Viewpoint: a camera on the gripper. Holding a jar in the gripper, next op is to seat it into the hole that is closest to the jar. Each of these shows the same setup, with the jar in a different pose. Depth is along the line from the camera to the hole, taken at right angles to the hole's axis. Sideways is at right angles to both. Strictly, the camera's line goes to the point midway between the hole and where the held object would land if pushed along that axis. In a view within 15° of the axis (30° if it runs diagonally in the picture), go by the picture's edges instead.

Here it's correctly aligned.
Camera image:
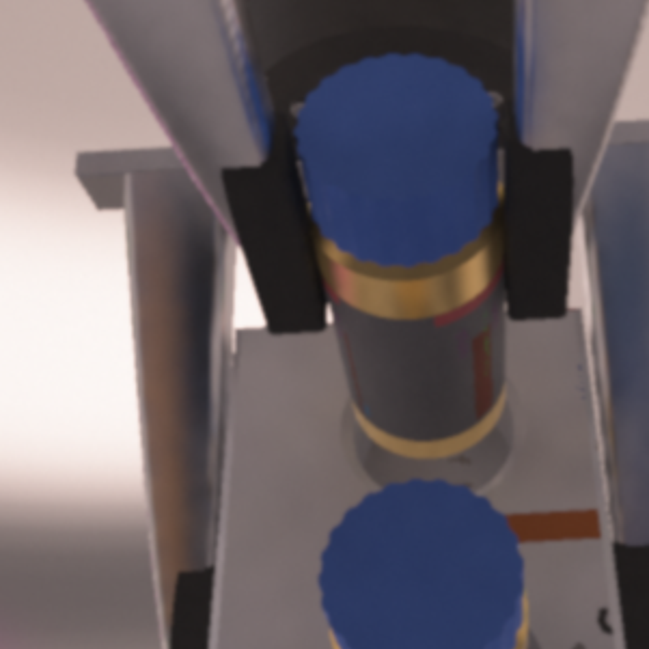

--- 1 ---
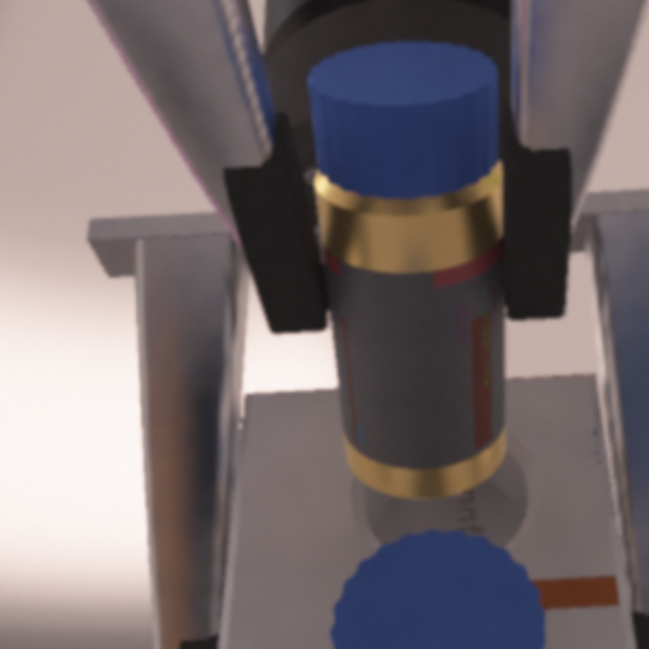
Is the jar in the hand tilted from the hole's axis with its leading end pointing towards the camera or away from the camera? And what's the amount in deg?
Towards, 18°
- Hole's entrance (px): [445, 489]
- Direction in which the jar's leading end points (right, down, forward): [0.03, 0.83, 0.56]

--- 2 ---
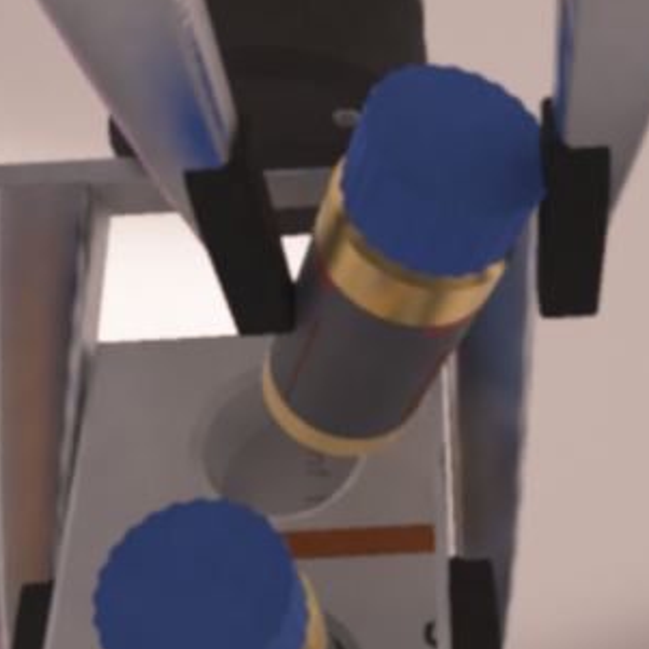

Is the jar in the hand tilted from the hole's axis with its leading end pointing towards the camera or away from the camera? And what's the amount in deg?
Away, 8°
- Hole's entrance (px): [280, 438]
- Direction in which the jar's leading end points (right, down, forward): [-0.33, 0.51, 0.80]

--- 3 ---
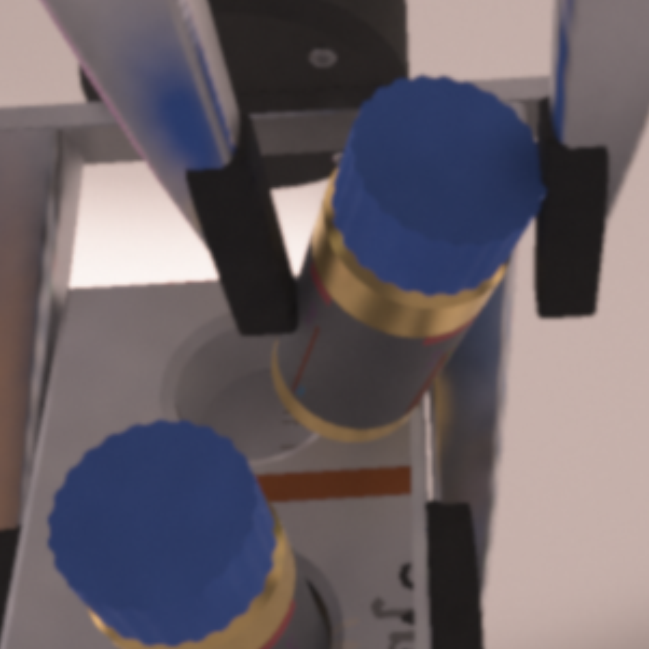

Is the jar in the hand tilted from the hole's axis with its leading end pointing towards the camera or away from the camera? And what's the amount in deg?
Away, 13°
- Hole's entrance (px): [254, 382]
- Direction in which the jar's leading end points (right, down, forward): [-0.29, 0.42, 0.86]

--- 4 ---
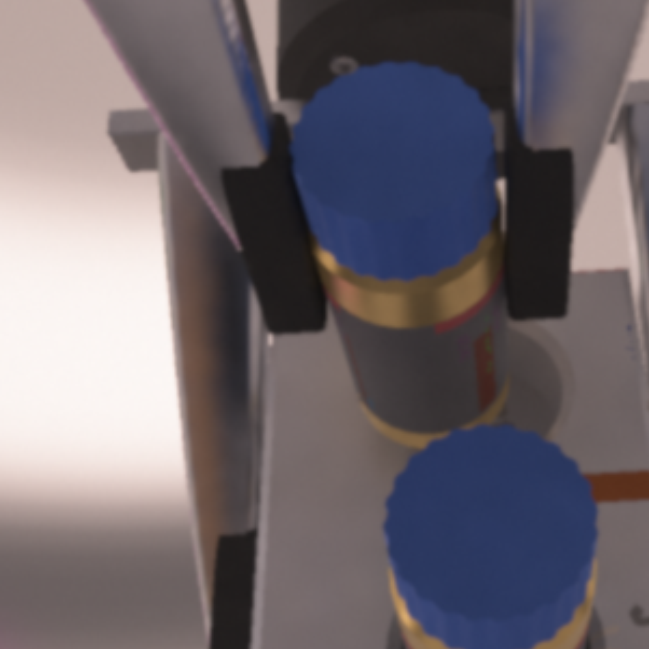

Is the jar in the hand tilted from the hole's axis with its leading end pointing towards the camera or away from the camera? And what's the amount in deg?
Away, 4°
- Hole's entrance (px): [479, 385]
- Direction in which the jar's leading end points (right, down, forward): [0.05, 0.47, 0.88]

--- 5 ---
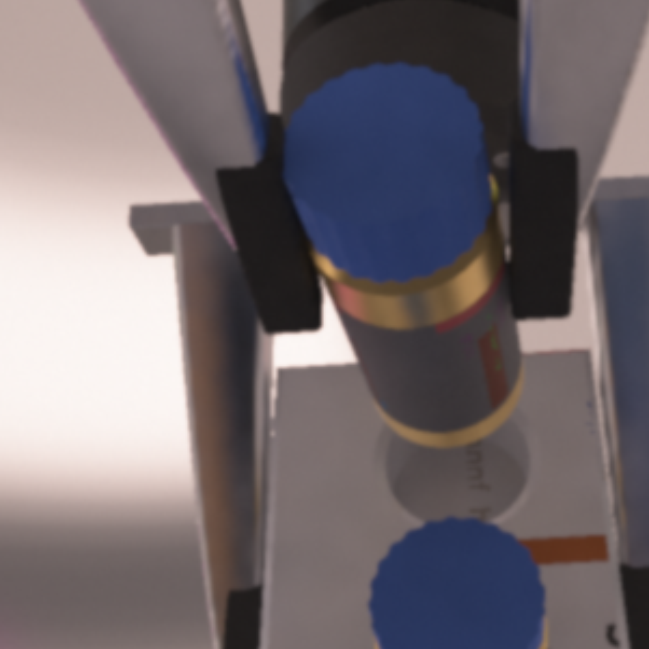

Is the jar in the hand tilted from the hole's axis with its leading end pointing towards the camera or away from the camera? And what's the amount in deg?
Away, 4°
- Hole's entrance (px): [457, 456]
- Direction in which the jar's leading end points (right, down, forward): [0.11, 0.47, 0.88]

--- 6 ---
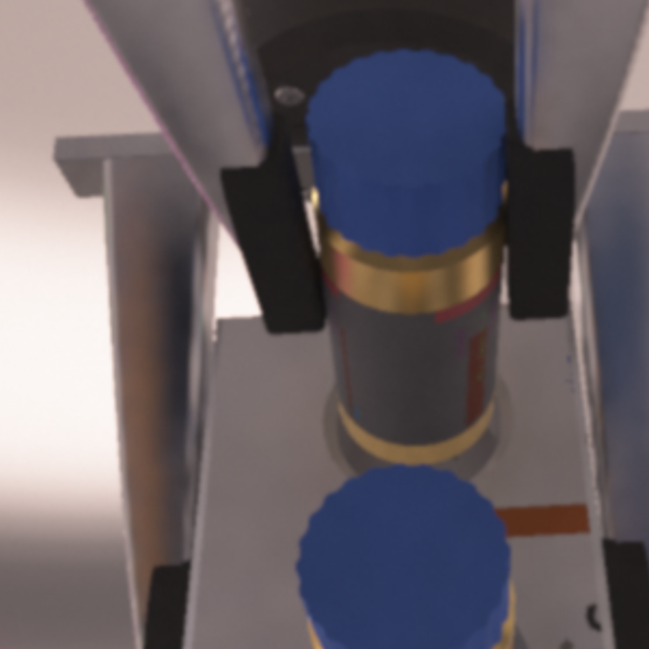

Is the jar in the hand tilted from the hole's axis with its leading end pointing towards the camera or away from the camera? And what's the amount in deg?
Towards, 2°
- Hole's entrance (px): [418, 416]
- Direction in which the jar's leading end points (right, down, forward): [-0.02, 0.58, 0.81]

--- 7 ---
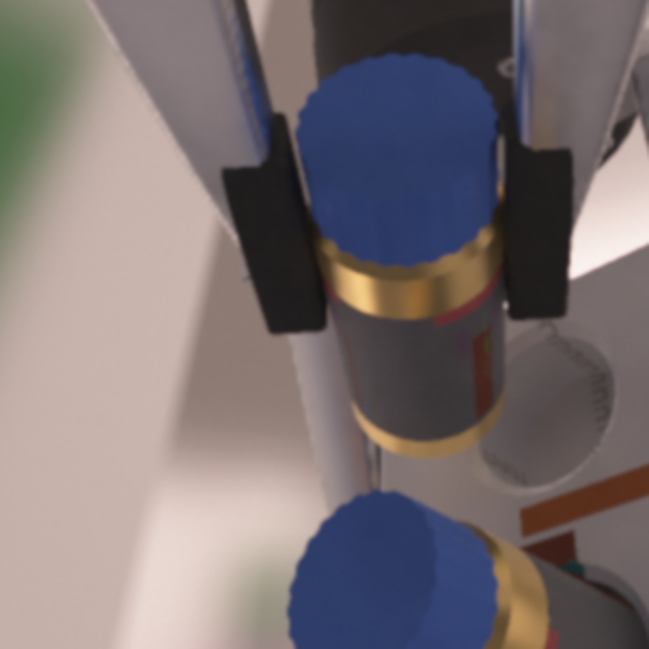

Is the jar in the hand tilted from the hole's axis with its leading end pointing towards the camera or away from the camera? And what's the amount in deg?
Away, 25°
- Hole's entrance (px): [537, 405]
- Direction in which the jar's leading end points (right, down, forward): [0.03, 0.54, 0.84]
